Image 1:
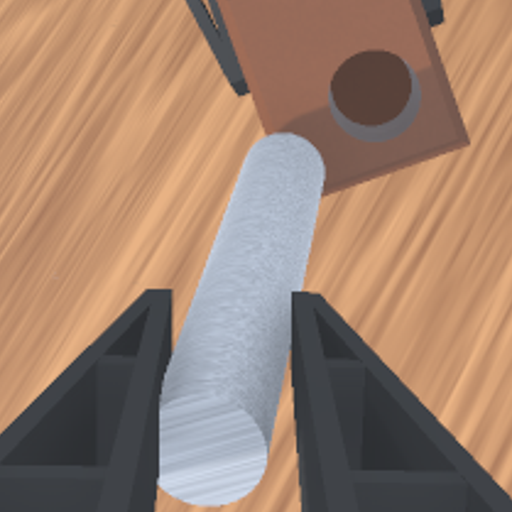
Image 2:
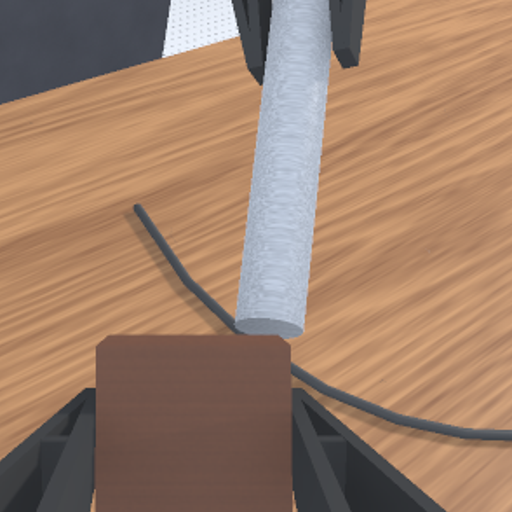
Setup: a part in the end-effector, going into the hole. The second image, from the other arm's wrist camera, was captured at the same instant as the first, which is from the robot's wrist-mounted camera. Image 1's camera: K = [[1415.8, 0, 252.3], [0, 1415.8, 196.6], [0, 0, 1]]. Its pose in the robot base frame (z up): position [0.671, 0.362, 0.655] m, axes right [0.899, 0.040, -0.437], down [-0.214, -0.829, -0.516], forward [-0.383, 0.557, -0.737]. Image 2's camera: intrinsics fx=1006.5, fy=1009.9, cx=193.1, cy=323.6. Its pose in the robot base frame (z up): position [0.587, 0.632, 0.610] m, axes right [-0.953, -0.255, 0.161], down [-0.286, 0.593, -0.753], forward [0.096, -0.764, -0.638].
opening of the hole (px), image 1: [374, 96]
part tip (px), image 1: [283, 171]
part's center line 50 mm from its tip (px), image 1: [245, 307]
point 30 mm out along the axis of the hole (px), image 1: [379, 108]
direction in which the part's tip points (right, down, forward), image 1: [0.11, -0.35, 0.93]
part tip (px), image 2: [268, 328]
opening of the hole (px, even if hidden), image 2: [175, 344]
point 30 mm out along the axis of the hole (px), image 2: [175, 177]
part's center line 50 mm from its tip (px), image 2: [295, 86]
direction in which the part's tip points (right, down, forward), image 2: [-0.13, 0.95, -0.28]
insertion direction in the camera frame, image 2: [0.00, 1.00, -0.09]
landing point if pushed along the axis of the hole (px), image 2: [269, 347]
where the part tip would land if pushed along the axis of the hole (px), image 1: [284, 169]
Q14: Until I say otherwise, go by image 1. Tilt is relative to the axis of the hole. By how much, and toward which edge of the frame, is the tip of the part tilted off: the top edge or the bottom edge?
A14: 13° toward the top edge
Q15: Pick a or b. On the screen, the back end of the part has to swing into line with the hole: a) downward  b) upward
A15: b
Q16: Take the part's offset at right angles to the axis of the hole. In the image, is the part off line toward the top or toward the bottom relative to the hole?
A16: Toward the bottom
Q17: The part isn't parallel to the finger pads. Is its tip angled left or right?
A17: right
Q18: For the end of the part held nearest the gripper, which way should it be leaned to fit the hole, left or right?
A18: right
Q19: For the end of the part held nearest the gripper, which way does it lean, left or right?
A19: left
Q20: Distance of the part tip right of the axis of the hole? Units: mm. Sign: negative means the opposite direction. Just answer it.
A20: -13.9
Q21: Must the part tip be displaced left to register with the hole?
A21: no
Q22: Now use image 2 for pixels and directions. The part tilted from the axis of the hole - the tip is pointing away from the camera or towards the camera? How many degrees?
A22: towards, 12°
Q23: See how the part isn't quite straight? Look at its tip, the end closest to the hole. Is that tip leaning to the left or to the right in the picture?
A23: Left
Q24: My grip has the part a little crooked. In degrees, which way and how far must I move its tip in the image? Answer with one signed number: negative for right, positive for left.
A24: -7°
